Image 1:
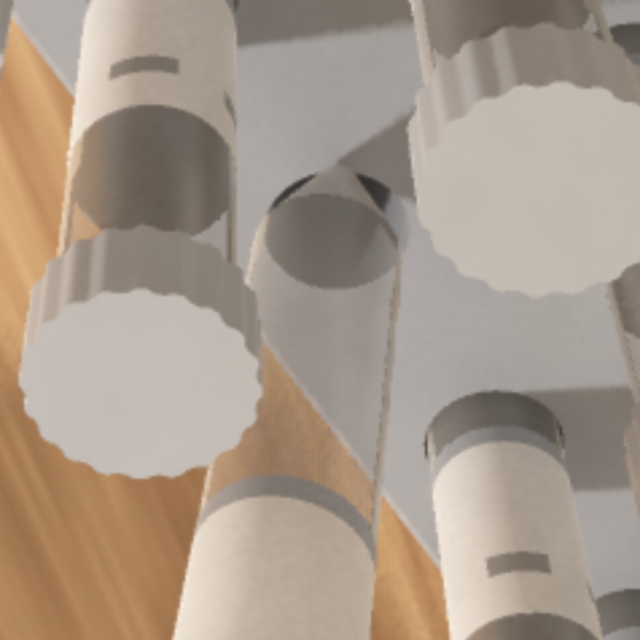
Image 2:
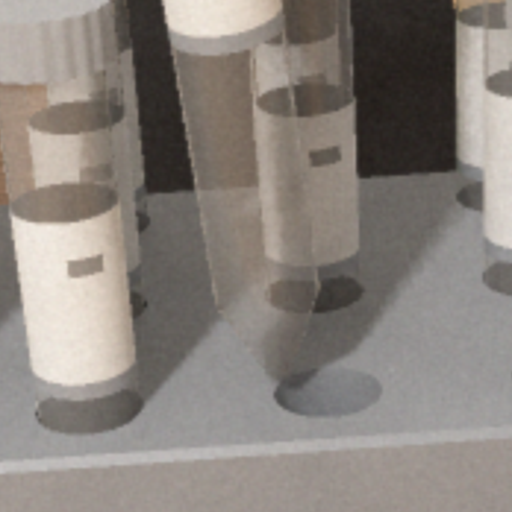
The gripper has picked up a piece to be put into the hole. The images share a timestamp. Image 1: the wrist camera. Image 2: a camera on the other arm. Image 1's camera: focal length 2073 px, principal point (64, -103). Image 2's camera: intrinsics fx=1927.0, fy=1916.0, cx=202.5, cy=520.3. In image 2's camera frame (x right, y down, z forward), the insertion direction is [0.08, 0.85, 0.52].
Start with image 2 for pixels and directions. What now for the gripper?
Swing the piece's tail end 4 degrees to the right and 6 degrees further from the camera, pivoting on its leading end. Shift the piece 6.1 mm to the right and 3.5 mm nearer to the camera. Then push it straight in.
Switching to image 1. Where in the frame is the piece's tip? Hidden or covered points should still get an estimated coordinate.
(338, 179)
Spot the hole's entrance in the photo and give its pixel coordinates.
(336, 231)
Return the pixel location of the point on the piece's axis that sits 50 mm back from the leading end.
(280, 578)
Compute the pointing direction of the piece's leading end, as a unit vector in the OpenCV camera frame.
[0.20, -0.45, 0.87]
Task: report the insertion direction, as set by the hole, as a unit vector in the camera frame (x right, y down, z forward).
[0.07, -0.46, 0.89]
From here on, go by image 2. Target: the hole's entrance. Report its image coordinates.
(327, 391)
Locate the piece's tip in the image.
(278, 371)
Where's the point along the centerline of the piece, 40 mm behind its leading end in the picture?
(235, 84)
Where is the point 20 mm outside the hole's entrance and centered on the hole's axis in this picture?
(321, 246)
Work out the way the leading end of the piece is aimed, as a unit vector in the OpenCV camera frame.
[0.15, 0.79, 0.60]
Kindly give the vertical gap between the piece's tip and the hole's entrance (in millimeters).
1.6 mm
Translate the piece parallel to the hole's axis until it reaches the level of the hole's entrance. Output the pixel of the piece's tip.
(279, 382)
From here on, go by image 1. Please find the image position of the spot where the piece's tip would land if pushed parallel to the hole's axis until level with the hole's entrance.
(337, 169)
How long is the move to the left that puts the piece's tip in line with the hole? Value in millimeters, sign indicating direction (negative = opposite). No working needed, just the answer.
0.5
